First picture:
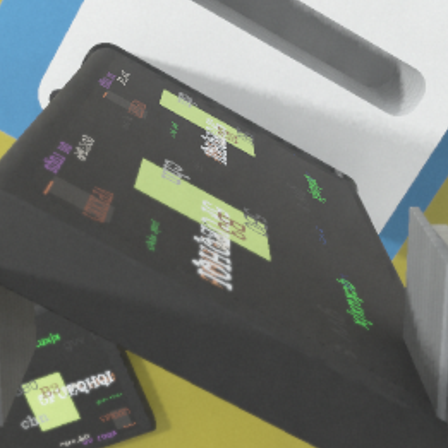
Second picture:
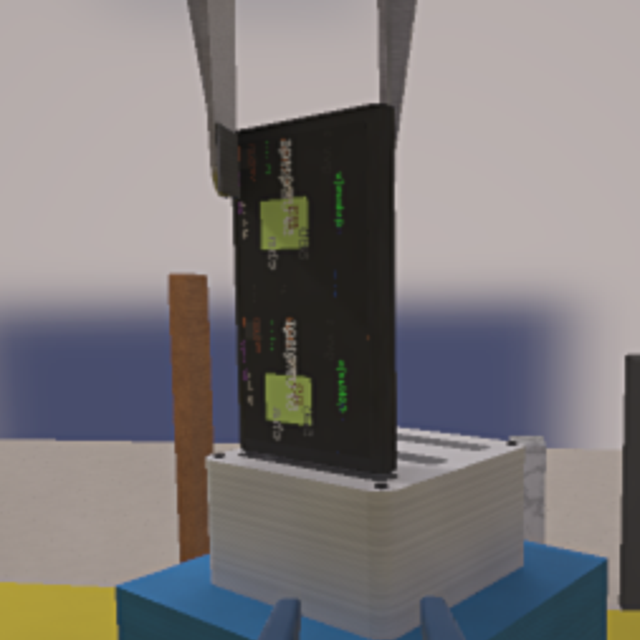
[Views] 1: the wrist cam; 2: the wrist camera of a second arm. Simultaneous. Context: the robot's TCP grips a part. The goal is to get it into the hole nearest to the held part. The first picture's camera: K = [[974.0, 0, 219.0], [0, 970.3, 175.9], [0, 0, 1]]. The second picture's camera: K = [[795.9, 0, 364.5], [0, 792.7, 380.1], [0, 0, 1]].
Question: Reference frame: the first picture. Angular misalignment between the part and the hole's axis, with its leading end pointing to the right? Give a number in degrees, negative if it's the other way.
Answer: 0

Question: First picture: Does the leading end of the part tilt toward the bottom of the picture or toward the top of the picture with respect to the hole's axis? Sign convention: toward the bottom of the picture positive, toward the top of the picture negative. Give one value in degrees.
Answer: 0

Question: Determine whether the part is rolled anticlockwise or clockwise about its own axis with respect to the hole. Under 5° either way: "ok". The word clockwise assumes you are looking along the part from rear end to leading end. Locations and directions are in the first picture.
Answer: ok

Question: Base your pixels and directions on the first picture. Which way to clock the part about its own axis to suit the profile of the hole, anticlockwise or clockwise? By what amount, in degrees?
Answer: 0°

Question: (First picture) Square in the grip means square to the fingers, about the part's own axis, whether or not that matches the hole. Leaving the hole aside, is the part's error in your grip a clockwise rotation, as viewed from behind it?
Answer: Yes

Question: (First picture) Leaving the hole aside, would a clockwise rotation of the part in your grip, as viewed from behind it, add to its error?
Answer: Yes
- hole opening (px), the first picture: (221, 133)
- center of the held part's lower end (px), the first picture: (222, 135)
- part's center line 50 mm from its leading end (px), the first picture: (224, 195)
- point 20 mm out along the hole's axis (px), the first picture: (221, 153)
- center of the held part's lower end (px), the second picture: (313, 458)
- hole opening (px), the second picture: (312, 464)
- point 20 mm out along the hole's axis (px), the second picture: (311, 409)
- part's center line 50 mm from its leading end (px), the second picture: (310, 319)
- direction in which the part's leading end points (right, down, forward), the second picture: [0.01, 0.99, 0.12]
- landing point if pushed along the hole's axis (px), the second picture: (313, 464)
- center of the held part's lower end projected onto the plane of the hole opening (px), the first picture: (222, 133)
